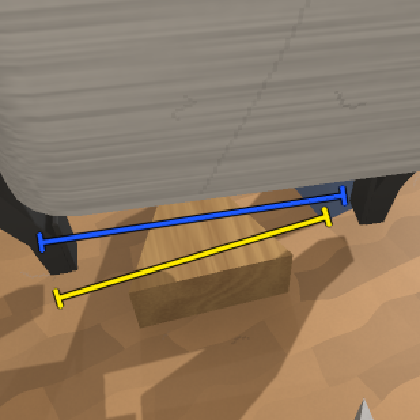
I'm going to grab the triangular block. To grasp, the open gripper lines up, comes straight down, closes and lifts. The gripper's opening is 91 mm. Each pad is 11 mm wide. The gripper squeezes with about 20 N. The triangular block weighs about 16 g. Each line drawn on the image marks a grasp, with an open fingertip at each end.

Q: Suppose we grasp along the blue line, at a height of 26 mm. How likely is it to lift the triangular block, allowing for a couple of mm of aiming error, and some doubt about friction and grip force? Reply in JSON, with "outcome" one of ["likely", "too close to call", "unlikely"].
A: {"outcome": "unlikely"}
